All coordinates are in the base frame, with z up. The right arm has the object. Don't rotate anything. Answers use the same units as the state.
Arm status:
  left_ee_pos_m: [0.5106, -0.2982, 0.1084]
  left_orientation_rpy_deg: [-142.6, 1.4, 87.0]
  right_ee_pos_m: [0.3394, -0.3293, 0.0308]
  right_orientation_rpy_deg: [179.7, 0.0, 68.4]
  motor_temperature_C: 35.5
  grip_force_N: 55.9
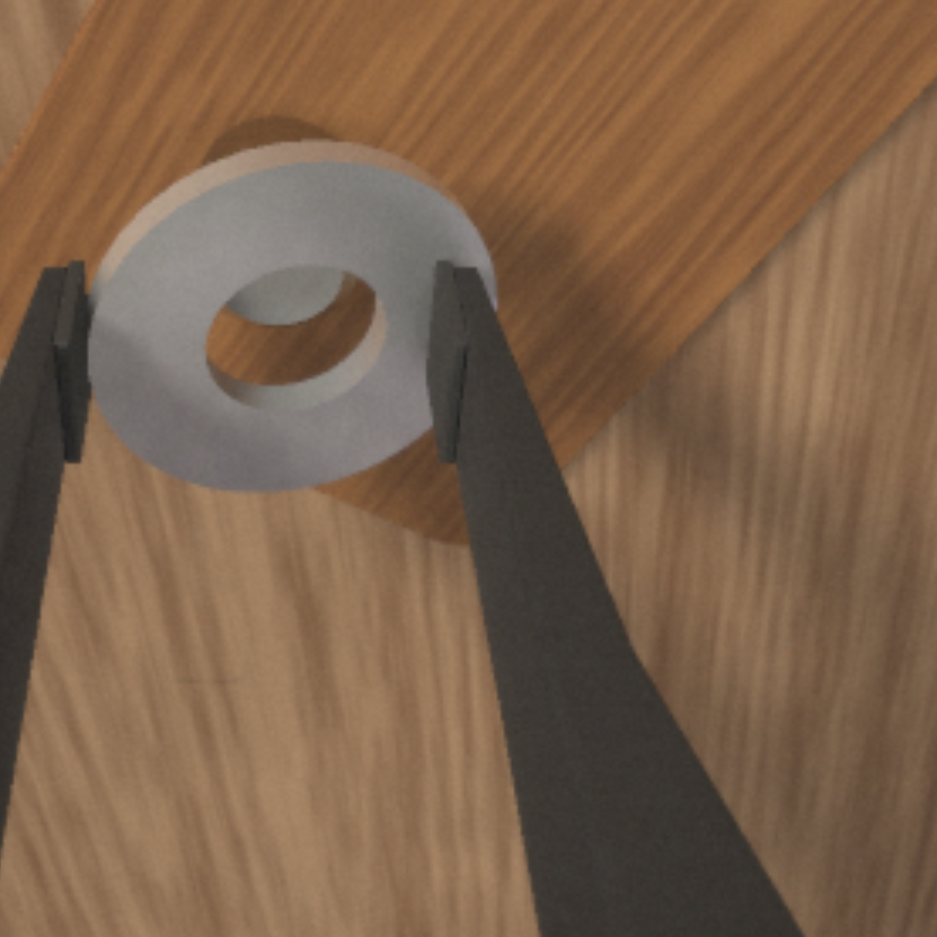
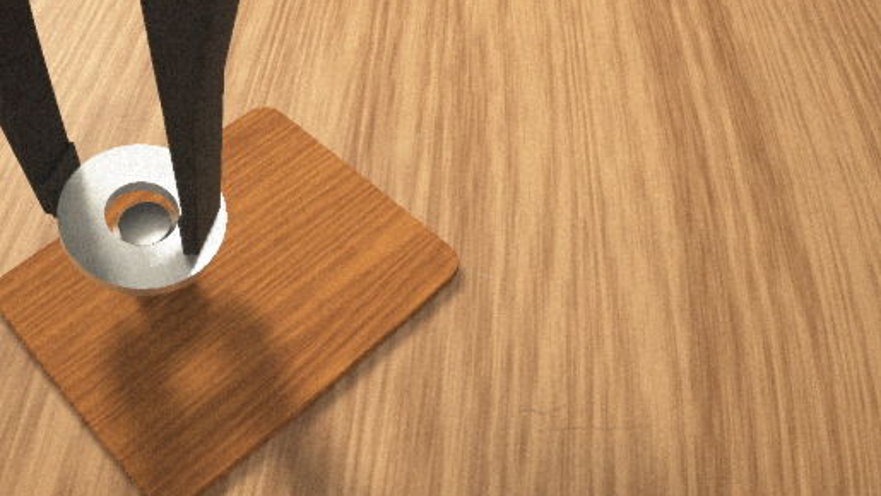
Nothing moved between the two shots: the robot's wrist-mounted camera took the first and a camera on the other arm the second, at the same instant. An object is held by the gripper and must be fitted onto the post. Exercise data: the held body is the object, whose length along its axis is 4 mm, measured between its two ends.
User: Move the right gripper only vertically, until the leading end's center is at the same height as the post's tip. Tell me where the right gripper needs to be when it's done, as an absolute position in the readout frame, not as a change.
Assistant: [0.3394, -0.3293, 0.0263]

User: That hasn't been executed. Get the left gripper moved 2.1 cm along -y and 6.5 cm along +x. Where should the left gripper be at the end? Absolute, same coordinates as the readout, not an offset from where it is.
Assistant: [0.5756, -0.3192, 0.1084]
